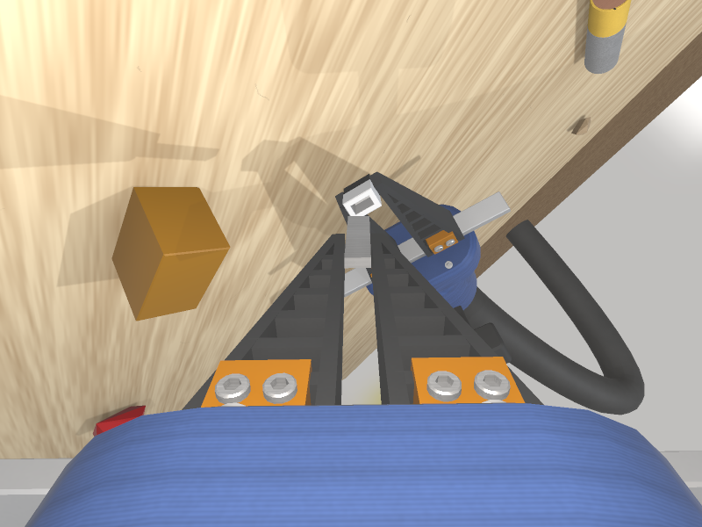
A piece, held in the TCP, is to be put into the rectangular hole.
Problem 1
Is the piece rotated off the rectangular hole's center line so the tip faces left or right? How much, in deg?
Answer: 1° right
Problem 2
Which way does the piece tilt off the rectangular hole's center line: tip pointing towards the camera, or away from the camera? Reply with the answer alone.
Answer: away
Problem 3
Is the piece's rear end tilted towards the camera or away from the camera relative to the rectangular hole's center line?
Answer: towards
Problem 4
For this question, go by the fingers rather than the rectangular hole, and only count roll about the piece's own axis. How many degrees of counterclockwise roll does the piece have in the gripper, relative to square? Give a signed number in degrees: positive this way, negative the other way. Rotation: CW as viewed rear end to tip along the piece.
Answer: 0
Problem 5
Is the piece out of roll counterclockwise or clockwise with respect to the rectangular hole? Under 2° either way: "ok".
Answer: clockwise
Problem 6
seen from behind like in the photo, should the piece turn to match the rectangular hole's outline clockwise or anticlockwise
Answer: anticlockwise
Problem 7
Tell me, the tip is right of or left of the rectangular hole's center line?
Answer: left
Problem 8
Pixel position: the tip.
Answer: (358, 220)
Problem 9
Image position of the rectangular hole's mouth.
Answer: (362, 205)
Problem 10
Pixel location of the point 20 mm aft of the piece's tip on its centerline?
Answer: (358, 238)
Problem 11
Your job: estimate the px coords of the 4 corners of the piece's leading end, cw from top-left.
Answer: (348, 216), (369, 215), (369, 224), (348, 224)
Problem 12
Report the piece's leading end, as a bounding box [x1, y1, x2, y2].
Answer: [348, 215, 369, 224]
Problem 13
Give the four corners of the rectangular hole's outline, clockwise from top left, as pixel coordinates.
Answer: (350, 206), (368, 195), (374, 204), (355, 214)
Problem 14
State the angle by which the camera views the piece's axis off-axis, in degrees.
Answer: 20
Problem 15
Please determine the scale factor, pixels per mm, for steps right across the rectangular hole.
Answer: 2.2
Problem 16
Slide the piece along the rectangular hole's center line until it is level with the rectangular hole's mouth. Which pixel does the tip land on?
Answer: (358, 206)
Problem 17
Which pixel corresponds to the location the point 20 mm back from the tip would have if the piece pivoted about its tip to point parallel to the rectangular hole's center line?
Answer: (359, 240)
